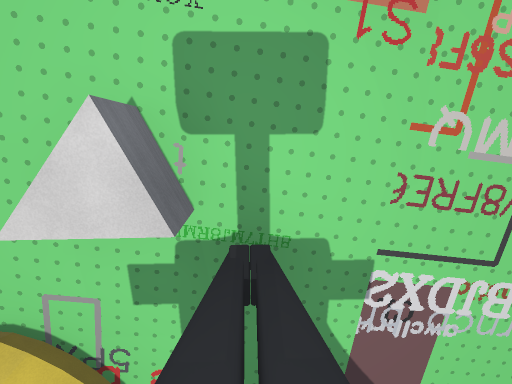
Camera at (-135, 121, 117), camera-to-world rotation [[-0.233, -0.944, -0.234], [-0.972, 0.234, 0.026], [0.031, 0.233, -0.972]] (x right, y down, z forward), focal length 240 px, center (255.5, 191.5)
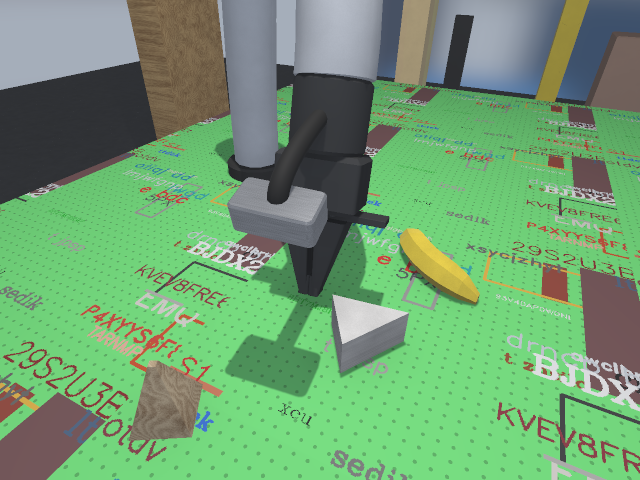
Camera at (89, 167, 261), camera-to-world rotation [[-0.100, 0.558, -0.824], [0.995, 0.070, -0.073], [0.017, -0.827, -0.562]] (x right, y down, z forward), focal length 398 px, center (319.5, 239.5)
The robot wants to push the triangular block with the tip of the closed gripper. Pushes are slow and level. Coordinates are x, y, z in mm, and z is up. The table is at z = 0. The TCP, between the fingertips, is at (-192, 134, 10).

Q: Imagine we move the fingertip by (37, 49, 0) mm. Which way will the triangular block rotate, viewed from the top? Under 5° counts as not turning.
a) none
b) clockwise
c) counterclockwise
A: a

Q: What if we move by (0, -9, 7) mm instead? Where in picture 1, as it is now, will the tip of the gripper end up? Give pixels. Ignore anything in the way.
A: (269, 260)

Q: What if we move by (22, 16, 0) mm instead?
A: (206, 223)

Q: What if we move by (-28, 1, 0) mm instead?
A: (260, 306)
